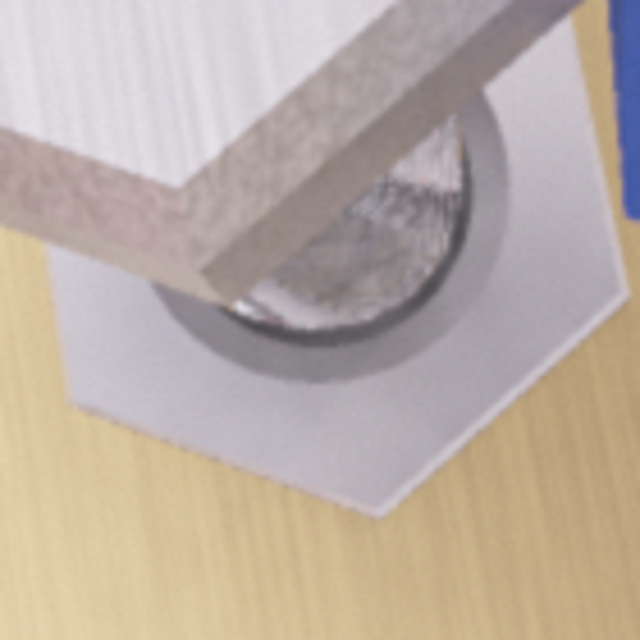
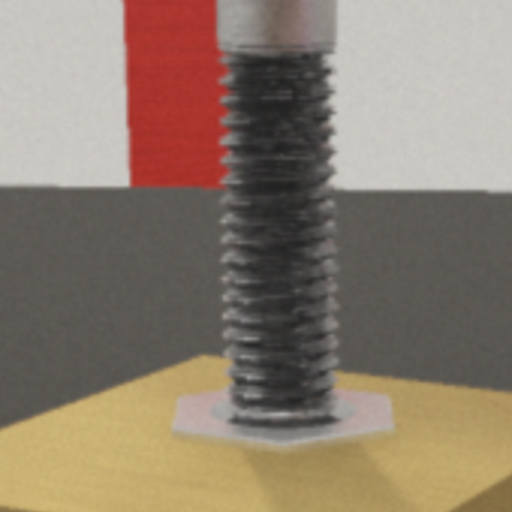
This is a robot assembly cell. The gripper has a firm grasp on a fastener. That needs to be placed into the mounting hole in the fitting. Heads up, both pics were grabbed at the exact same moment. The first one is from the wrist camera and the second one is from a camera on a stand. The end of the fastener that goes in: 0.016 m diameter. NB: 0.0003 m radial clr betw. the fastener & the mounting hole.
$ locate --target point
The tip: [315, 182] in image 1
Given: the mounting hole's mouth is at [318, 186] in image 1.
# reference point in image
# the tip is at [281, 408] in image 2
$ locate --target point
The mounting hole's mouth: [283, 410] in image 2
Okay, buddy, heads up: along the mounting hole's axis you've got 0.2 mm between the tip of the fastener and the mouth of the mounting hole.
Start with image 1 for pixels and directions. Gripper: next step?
It's lined up and straight, so guide it straight in.
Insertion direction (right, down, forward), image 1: [0.06, 0.29, 0.96]
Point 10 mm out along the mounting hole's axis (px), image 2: [282, 338]
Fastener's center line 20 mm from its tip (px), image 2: [280, 263]
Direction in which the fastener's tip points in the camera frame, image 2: [0.01, 0.92, 0.38]
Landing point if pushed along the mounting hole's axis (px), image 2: [281, 409]
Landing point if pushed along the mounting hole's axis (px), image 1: [316, 182]
